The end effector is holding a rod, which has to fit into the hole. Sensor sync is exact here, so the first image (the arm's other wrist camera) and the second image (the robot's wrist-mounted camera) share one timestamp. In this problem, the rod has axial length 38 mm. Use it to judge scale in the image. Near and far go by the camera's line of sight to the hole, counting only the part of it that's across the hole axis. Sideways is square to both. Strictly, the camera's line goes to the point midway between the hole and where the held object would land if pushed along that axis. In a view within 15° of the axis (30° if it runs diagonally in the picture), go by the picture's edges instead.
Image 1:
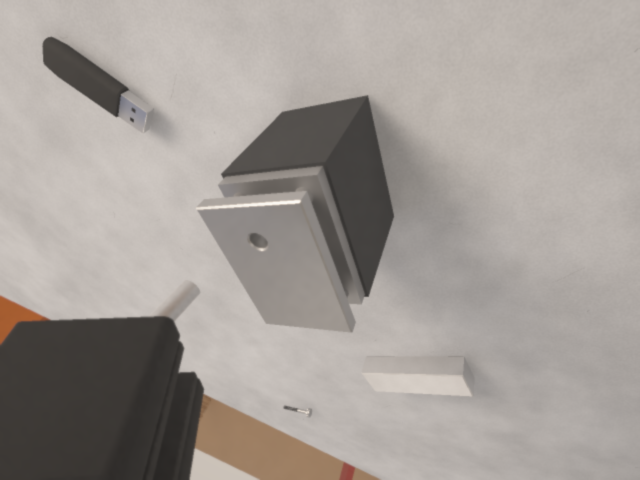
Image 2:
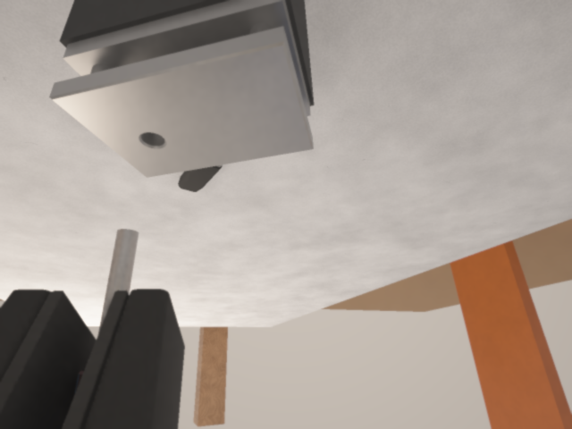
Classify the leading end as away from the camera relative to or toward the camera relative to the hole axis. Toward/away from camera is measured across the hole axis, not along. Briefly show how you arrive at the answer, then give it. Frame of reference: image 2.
Image 2: leading end at [128, 231], hole at [152, 140]
Image 1: leading end at [191, 287], hole at [257, 241]
Let g be the gap along the axis, d the offset away from image 2's camera, and s the offset to the right in image 2
s ≈ -1.9 mm
In image 2 it looks 20.5 mm out along the axis: 0.81 g + 0.58 d + 0.01 s = 20.5
In image 1 it looks -6.1 mm across the axis (right is positive): -0.99 d + 0.15 s = -6.1
Solving: g = 21.1 mm, d = 5.9 mm
So: away
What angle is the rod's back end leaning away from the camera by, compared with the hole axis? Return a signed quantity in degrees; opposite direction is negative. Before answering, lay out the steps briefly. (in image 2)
Leading end at [128, 231]
10 mm back along its center line: [120, 277]
If it were straight, that would be at [120, 276]
The difference has a component of 1.1 px away from the camera
At about 1.17 px/mm, that's 1.1 / 1.17 = 0.9 mm
Its back end leans asin(0.9 / 10) = 5° that way, so its leading end points toward the camera
So: +5
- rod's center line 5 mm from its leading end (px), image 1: [175, 304]
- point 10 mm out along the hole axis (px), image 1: [239, 269]
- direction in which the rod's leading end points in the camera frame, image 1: [0.41, -0.61, 0.68]
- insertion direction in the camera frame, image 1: [0.32, -0.66, 0.68]
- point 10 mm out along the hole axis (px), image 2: [146, 177]
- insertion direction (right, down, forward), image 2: [-0.04, -0.91, 0.41]
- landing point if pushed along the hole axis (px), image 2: [142, 152]
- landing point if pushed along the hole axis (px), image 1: [238, 226]
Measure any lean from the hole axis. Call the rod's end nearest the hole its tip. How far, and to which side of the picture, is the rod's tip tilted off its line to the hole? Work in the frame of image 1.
5° to the right
